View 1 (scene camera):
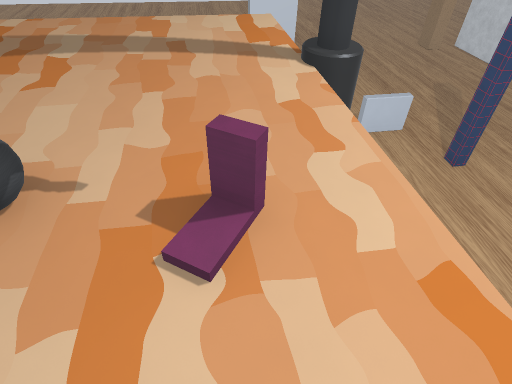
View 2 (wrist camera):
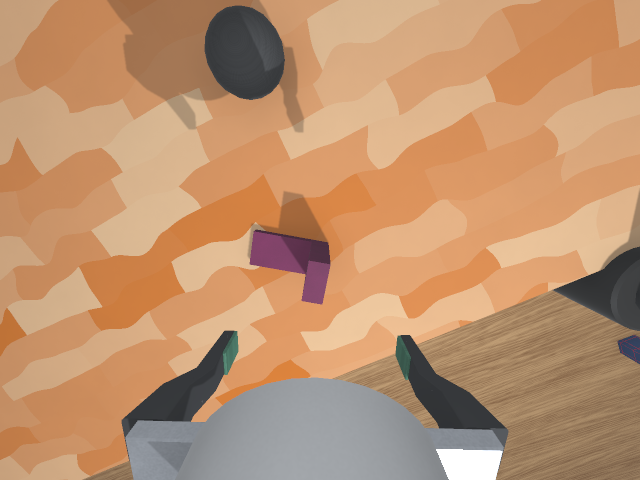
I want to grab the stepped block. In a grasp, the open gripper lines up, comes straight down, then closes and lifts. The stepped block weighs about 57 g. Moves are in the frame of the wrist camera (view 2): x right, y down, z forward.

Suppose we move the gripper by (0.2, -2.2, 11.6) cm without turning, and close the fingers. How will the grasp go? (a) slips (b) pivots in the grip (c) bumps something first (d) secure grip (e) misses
d

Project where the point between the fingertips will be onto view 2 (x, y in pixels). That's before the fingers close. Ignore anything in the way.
(320, 270)
